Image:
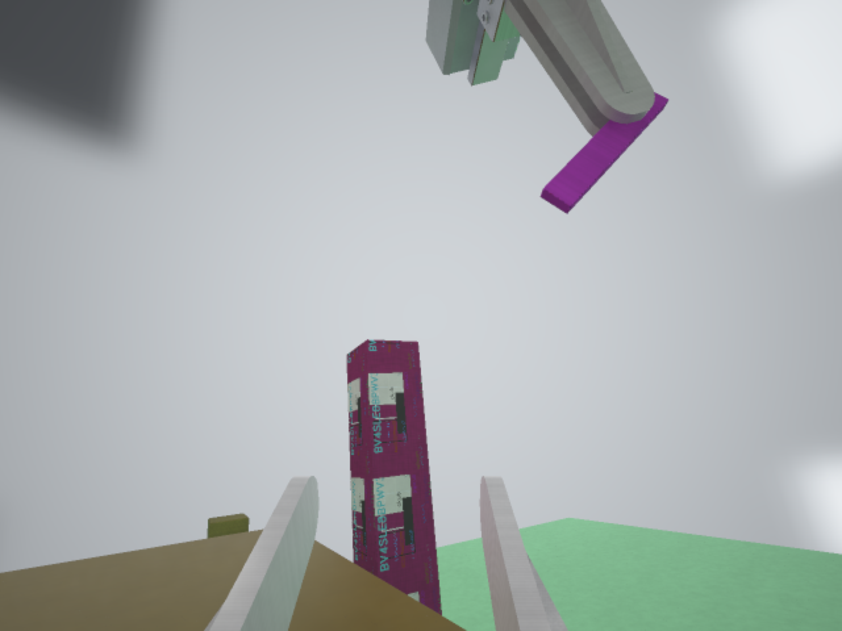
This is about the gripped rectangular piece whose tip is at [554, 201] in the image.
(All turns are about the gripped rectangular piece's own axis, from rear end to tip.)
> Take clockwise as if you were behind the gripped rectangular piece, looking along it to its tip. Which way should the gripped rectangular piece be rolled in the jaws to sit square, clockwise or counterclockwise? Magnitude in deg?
counterclockwise, 8.4°
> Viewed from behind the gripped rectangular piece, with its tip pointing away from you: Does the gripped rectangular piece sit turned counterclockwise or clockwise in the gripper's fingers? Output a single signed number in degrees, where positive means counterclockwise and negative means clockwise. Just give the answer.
-8.4
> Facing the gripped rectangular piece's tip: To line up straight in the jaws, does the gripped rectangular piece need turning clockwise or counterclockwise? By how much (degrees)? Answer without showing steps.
clockwise, 8.4°
